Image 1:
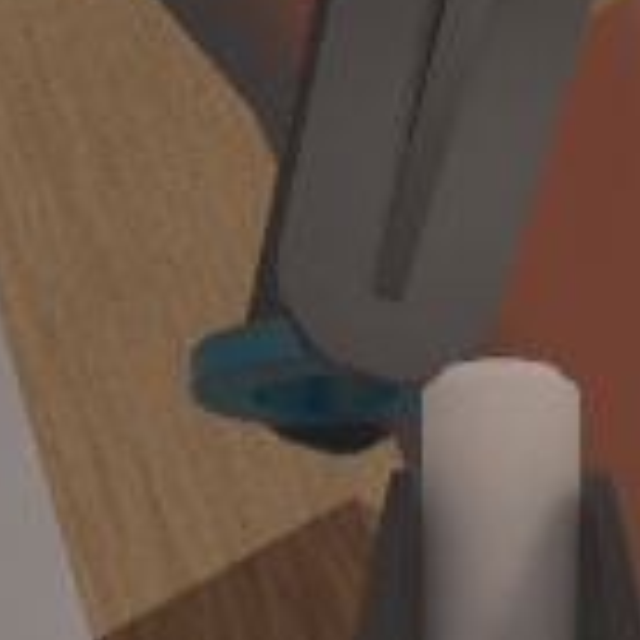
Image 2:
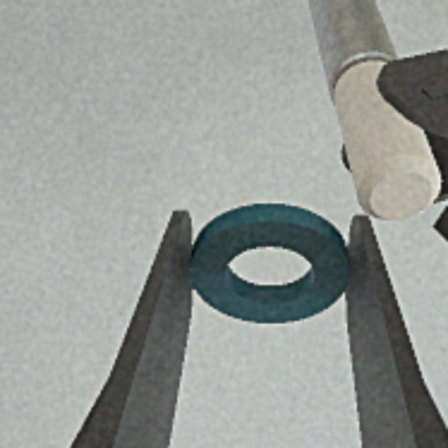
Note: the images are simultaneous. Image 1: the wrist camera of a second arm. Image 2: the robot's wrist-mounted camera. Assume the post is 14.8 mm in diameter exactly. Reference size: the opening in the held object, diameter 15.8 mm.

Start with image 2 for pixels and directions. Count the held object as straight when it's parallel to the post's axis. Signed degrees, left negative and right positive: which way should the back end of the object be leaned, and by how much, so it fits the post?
+5°
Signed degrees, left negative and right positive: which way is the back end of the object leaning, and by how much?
-5°
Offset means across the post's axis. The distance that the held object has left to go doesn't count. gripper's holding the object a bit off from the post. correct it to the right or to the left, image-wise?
to the right
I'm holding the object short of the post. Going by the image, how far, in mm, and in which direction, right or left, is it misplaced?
25 mm, left
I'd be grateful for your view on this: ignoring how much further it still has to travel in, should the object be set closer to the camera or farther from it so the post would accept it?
closer
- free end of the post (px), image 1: (500, 372)
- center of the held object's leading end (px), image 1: (325, 395)
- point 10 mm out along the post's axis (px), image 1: (500, 269)
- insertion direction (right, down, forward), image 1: [0.00, 0.99, -0.10]
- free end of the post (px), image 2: (401, 196)
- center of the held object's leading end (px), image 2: (270, 258)
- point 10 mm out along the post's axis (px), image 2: (413, 237)
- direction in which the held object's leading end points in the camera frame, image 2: [0.00, -0.76, 0.65]
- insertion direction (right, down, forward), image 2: [-0.08, -0.72, 0.69]
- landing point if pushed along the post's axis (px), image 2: (269, 252)
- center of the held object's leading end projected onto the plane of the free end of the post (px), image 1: (325, 407)
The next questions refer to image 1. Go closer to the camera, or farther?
Closer.
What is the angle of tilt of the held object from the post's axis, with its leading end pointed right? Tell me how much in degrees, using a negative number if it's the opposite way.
4
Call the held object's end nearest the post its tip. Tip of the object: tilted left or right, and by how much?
Right by 4°
